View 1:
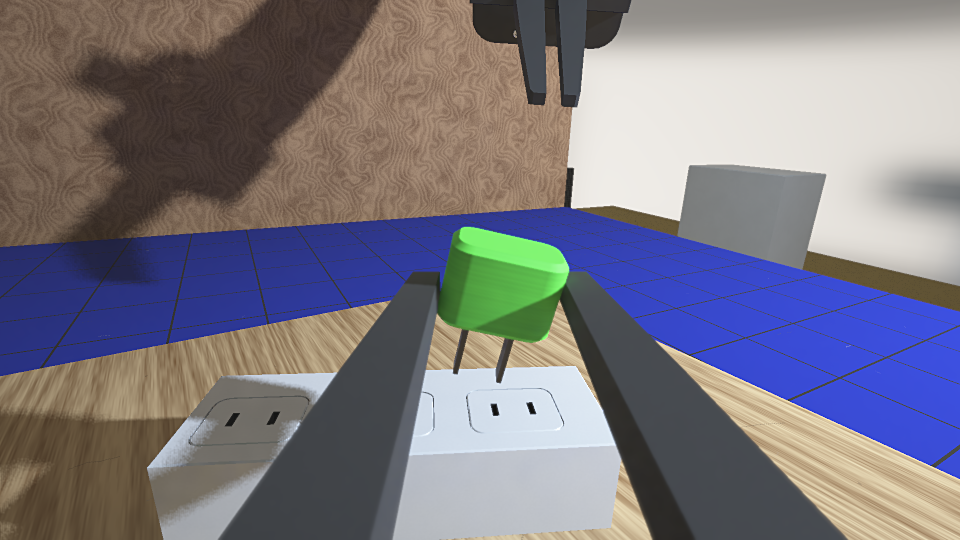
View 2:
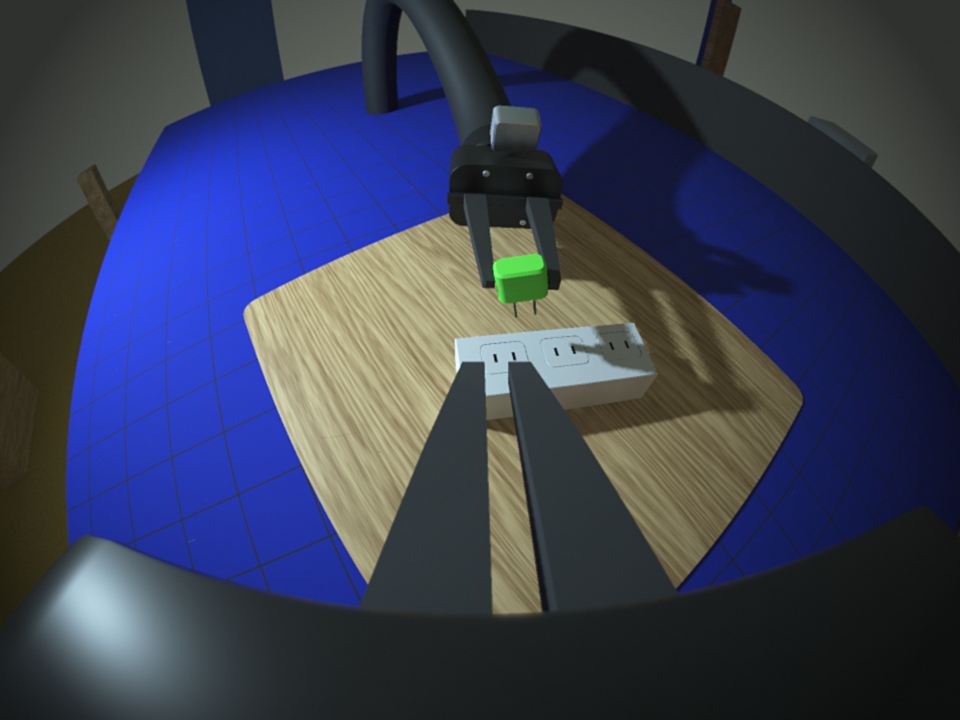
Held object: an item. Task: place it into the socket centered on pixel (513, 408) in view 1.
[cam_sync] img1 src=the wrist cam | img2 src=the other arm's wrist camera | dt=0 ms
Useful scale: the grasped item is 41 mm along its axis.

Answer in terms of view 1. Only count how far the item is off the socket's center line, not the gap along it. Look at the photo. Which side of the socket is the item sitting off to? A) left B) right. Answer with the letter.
A
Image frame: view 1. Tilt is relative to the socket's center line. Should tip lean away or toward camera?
toward
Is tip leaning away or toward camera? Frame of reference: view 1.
away
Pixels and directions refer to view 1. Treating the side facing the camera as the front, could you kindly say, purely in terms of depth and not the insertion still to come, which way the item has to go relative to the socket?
Toward the back
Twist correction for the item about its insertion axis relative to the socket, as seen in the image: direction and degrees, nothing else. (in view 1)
counterclockwise 6.1°
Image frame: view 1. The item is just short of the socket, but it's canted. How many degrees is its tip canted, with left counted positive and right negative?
+11.6°
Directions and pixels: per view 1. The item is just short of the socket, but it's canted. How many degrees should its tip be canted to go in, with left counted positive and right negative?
-11.6°
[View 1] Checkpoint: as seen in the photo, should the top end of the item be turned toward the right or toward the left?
left
